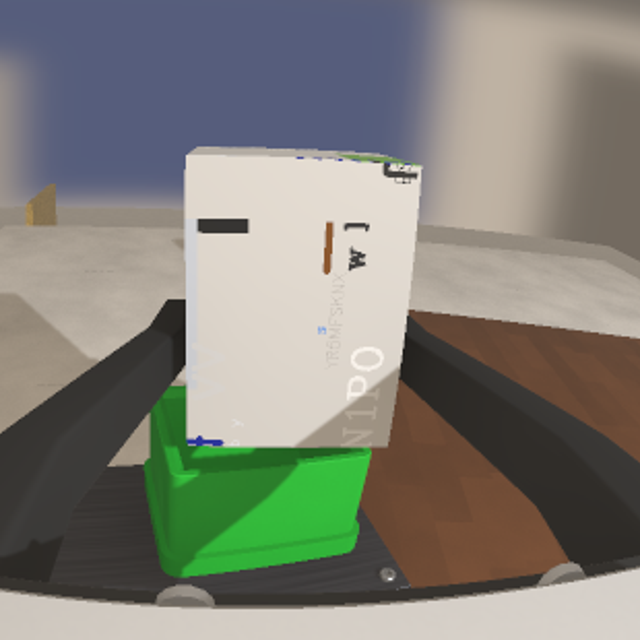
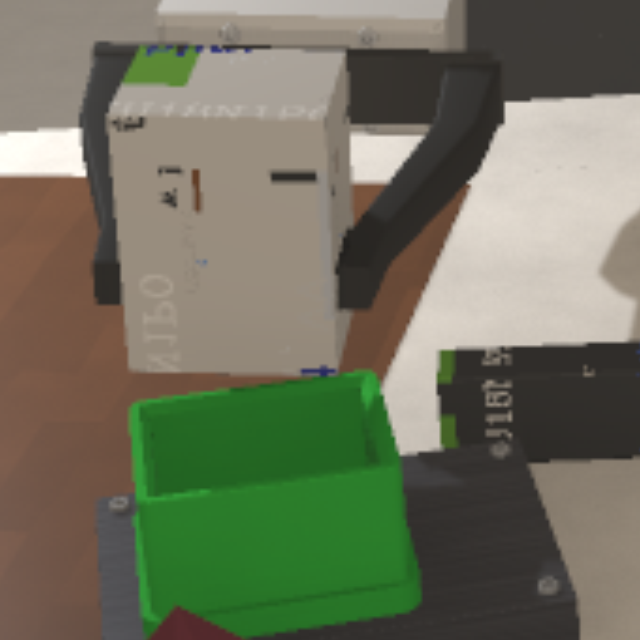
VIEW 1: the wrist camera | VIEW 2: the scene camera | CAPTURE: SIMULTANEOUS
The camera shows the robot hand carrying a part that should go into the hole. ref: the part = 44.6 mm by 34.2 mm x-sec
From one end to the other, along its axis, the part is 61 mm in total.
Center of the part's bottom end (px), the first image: (283, 410)
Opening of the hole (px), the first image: (255, 419)
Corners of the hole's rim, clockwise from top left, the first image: (164, 392), (309, 383), (355, 448), (184, 465)
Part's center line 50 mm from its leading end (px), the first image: (294, 205)
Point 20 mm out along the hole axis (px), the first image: (261, 357)
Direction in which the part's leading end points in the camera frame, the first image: [-0.02, 0.94, 0.35]
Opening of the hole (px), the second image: (261, 433)
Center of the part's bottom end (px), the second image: (245, 333)
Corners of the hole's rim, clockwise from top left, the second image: (148, 408), (359, 379), (380, 459), (156, 491)
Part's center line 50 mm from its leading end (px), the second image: (233, 130)
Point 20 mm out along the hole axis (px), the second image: (252, 351)
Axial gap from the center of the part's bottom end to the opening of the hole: 14.8 mm
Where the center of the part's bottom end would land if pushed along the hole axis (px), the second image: (252, 392)
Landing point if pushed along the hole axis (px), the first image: (276, 458)
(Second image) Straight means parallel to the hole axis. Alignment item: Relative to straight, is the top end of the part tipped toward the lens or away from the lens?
The top end is tipped 3.5° toward the lens.
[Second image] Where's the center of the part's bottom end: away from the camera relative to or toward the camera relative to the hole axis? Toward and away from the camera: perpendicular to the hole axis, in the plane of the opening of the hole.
Away
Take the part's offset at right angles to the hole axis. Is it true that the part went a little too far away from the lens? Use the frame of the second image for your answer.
Yes
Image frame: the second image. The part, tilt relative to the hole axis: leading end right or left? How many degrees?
Left, 2.2°
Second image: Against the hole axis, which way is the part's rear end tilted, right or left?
Right
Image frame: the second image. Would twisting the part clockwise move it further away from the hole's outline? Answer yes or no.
Yes
